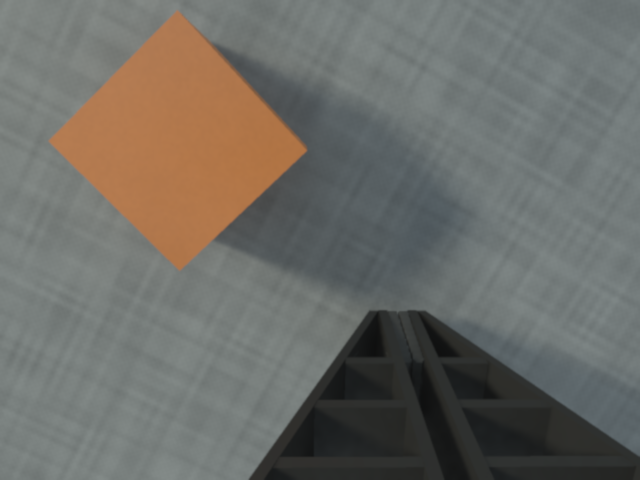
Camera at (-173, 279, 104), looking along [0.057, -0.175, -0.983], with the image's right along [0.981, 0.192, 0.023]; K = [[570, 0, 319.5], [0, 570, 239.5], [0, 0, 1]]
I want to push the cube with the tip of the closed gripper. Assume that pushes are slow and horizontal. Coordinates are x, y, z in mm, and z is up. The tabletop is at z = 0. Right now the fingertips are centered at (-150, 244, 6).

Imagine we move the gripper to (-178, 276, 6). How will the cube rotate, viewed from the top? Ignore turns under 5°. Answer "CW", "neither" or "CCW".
CCW
